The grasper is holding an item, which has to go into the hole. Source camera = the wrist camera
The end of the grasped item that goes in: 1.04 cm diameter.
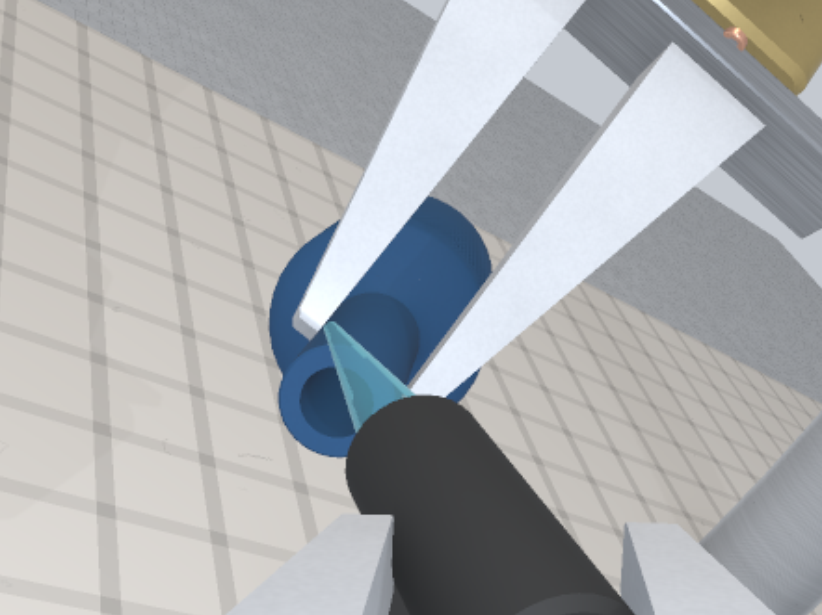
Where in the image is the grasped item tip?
(331, 328)
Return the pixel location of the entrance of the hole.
(336, 402)
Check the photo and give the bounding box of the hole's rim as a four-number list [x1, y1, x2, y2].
[299, 366, 373, 437]
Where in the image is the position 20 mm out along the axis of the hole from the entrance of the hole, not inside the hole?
(312, 443)
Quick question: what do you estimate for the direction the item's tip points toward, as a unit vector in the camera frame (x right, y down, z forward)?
[-0.34, -0.38, 0.86]
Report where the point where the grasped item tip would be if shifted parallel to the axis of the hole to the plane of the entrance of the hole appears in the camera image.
(333, 325)
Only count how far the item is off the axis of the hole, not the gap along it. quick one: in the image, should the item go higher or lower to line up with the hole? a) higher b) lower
b
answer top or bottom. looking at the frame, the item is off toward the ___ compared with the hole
top
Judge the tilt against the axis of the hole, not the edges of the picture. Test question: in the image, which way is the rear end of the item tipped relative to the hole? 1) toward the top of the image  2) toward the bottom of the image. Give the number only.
2
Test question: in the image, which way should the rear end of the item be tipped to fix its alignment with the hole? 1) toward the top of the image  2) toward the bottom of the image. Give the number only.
1
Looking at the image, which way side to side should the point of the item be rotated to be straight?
Right
